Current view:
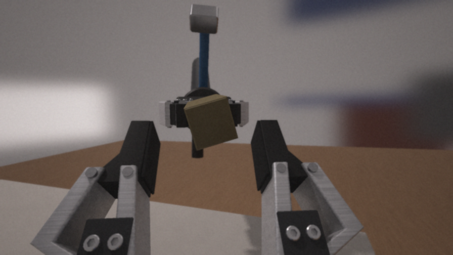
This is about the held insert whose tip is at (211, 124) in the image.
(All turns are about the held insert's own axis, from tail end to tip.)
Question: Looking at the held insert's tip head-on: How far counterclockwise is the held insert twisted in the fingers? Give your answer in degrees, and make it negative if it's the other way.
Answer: +16
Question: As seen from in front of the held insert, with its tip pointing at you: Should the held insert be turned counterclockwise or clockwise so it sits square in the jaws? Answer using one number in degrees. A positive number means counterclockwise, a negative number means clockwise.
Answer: -16
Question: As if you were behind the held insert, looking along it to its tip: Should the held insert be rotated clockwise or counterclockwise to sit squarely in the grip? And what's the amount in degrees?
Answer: counterclockwise, 16°
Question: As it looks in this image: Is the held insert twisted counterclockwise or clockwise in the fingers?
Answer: counterclockwise
